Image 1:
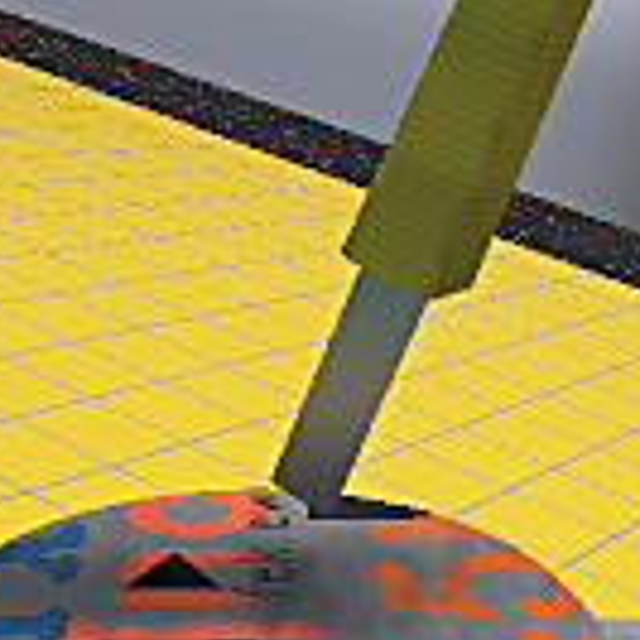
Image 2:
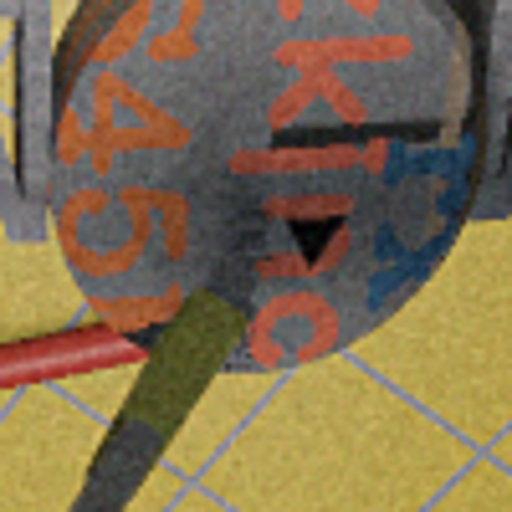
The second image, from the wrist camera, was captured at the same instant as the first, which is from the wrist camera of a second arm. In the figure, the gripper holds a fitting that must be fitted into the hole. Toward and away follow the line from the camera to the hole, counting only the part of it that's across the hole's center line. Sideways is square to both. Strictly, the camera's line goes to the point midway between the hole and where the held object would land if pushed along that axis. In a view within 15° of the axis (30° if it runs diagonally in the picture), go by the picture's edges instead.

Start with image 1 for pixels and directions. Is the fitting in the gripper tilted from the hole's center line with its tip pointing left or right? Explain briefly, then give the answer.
Tip at (308, 496)
20 mm back along its center line: (442, 190)
If it were straight, that would be at (314, 165)
The difference has a component of 128.5 px right
At about 17.8 px/mm, that's 128.5 / 17.8 = 7.2 mm
Its tail end leans asin(7.2 / 20) = 21° that way, so its tip points left
So: Left

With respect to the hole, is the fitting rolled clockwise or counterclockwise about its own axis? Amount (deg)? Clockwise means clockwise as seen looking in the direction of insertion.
28° clockwise

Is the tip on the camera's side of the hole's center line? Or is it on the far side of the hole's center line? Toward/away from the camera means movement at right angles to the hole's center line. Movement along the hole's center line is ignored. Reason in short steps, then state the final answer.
Image 1: tip at (308, 496), hole at (172, 576)
Image 2: tip at (233, 281), hole at (314, 235)
Let g be the gap along the axis, d the offset away from image 1's camera, and s the offset to the right in image 1
s ≈ 8.5 mm
In image 1 it looks 4.8 mm out along the axis: 0.9 g + 0.44 d - 0.02 s = 4.8
In image 2 it looks -0.5 mm out along the axis: 0.4 g + 0.77 d - 0.5 s = -0.5
Solving: g = 4.2 mm, d = 2.7 mm
So: Far side
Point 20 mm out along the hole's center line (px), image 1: (163, 255)
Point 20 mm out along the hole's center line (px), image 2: (359, 312)
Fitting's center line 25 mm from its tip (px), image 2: (174, 379)
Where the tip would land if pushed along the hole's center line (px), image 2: (226, 266)
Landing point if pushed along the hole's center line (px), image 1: (307, 556)
